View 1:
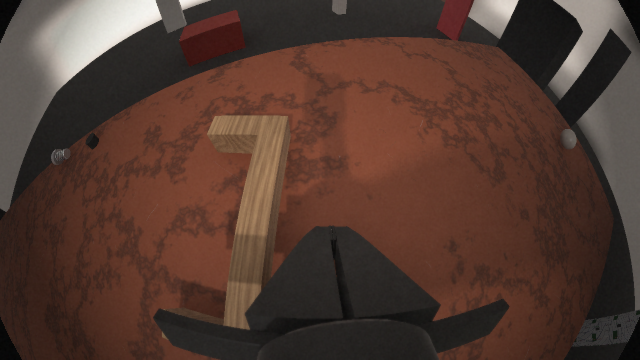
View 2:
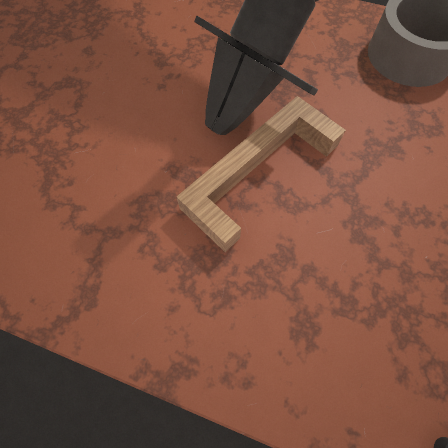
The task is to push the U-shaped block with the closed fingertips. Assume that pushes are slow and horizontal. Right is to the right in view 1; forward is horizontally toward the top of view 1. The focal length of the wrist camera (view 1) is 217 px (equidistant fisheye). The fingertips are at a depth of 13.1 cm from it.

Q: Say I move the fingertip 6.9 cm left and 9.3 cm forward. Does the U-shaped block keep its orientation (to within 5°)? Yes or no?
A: No

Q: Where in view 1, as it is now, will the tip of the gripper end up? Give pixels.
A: (246, 122)

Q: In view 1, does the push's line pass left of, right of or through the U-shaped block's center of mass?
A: Right of it

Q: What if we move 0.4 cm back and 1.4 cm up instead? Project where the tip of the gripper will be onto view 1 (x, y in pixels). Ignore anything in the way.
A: (332, 236)

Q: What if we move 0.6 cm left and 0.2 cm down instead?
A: (320, 236)

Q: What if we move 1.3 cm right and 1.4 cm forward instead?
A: (351, 213)
